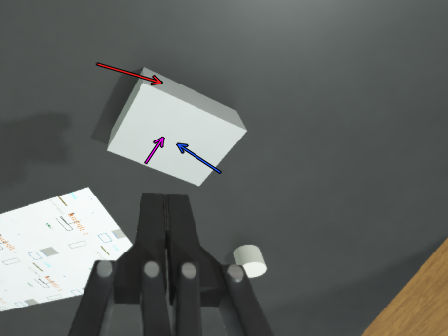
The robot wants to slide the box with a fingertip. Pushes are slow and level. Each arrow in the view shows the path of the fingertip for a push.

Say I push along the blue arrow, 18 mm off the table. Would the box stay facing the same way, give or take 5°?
No
